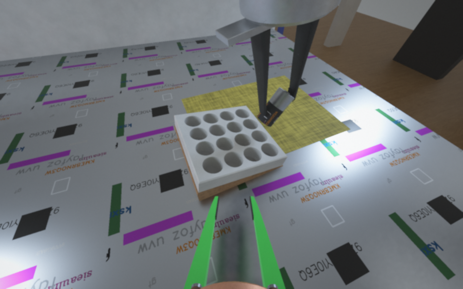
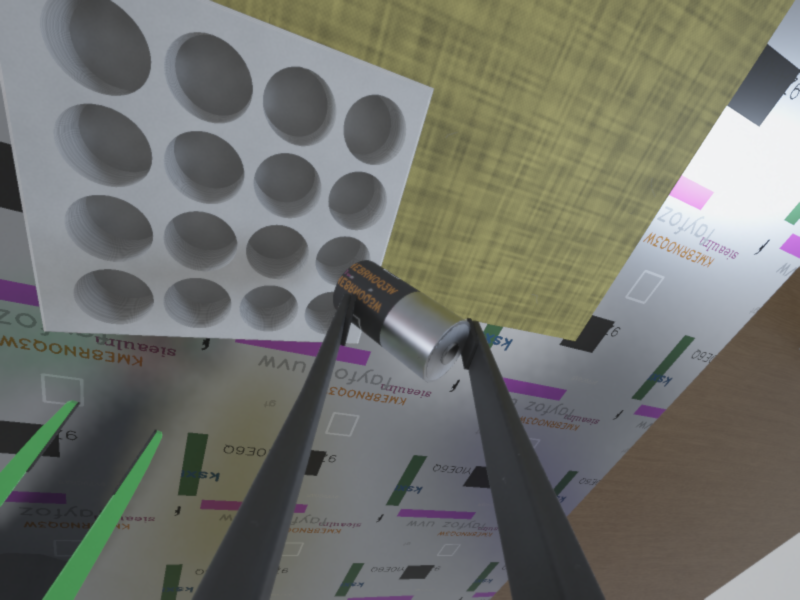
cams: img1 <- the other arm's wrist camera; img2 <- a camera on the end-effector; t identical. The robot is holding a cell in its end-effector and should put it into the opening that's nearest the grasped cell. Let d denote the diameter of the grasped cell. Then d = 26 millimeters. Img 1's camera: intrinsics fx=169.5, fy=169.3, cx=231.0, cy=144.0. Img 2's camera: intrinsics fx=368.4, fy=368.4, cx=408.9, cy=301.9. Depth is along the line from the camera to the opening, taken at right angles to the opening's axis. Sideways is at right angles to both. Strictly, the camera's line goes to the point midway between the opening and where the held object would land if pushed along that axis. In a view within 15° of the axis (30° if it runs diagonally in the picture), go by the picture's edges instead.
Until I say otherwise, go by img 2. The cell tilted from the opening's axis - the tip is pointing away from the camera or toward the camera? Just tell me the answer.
toward
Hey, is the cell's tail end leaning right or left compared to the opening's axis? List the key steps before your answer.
Tip at (357, 287)
50 mm back along its center line: (448, 352)
If it were straight, that would be at (392, 366)
The difference has a component of 59.8 px right
At about 2.97 px/mm, that's 59.8 / 2.97 = 20.1 mm
Its tail end leans asin(20.1 / 50) = 24° that way, so its tip points left
So: right
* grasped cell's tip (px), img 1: (263, 121)
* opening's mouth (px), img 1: (259, 135)
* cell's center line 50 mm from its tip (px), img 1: (287, 92)
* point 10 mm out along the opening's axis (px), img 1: (261, 131)
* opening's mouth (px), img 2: (343, 262)
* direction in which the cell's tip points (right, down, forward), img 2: [-0.72, -0.48, 0.50]
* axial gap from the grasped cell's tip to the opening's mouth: 28.6 mm
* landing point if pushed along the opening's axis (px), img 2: (344, 258)
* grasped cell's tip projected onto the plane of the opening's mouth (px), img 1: (258, 135)
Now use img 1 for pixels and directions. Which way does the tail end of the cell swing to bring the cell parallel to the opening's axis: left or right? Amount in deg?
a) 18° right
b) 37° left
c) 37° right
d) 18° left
d
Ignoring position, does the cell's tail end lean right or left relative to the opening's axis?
right
